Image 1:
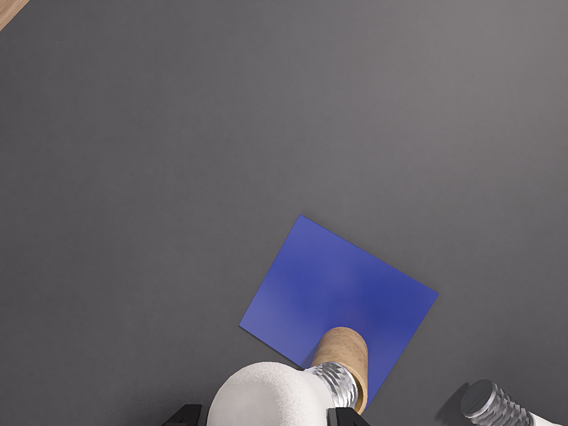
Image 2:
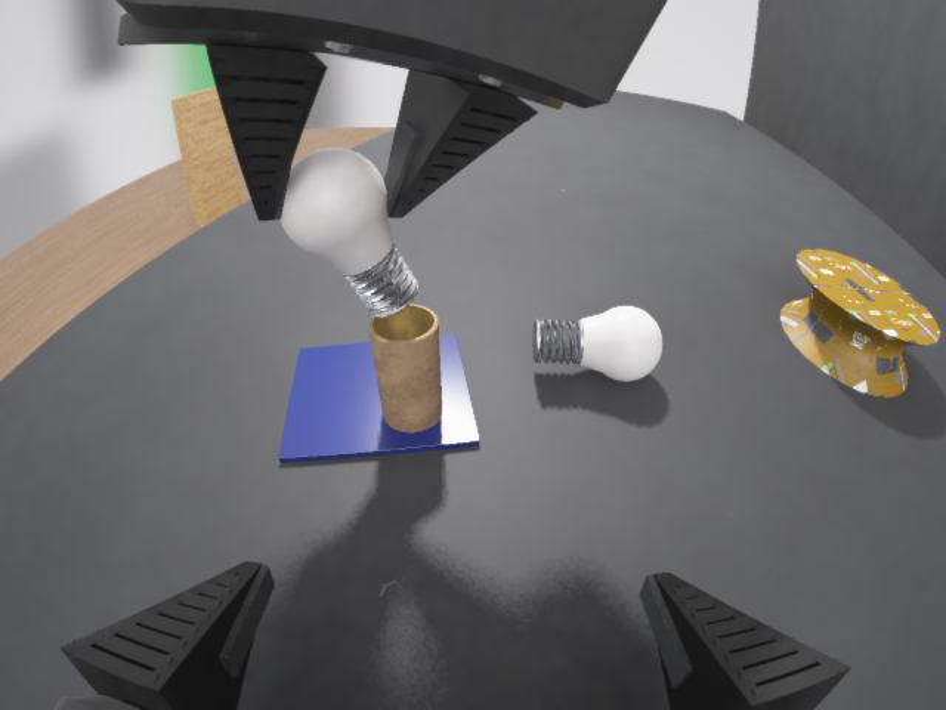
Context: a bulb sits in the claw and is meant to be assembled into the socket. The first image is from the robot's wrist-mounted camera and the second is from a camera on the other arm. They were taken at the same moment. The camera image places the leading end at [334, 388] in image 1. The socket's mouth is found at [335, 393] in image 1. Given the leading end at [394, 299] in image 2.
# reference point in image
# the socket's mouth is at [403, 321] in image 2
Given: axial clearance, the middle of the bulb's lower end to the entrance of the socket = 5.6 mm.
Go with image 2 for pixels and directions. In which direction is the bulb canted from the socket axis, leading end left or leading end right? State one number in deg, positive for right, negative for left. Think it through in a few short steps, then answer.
Leading end at [394, 299]
30 mm back along its center line: [342, 218]
If it were straight, that would be at [386, 202]
The difference has a component of 44.9 px left
At about 3.77 px/mm, that's 44.9 / 3.77 = 11.9 mm
Its rear end leans asin(11.9 / 30) = 23° that way, so its leading end points right
Final answer: +23

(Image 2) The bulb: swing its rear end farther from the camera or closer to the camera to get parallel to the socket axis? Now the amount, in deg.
farther, 3°

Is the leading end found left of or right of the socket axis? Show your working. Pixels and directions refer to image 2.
Leading end at [394, 299], socket at [403, 321]
Gap along the axis ≈ 5.6 mm
Pushed straight in, it lands at [396, 315]
Its miss has a component of 6.0 px left
Scale that way ≈ 3.34 px/mm
Offset = 6.0 / 3.34 = 1.8 mm
Final answer: left

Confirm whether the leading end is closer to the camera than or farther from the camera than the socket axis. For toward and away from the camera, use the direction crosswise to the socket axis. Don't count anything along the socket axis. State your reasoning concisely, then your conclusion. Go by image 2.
Image 2: leading end at [394, 299], socket at [403, 321]
Image 1: leading end at [334, 388], socket at [335, 393]
Let g be the gap along the axis, d the offset away from image 2's camera, and s the offset to the right in image 2
s ≈ -1.8 mm
In image 2 it looks 6.9 mm out along the axis: 0.83 g + 0.55 d = 6.9
In image 1 it looks -1.3 mm out along the axis: 0.46 g - 0.84 d + 0.27 s = -1.3
Solving: g = 5.6 mm, d = 4.1 mm
Final answer: farther

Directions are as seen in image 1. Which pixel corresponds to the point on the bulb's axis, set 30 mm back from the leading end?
[279, 419]

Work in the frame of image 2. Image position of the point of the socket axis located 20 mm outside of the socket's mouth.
[397, 261]

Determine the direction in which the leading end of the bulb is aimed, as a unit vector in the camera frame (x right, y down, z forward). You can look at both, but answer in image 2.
[0.38, 0.65, 0.66]

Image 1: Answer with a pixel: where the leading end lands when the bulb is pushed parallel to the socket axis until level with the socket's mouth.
[336, 380]

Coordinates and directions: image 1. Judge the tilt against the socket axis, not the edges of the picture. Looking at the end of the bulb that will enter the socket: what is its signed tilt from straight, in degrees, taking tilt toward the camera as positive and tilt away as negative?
-5°

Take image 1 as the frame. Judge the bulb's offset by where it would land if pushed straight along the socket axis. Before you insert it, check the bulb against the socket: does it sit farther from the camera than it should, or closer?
Closer

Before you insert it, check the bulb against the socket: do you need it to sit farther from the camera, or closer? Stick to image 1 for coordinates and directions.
Farther
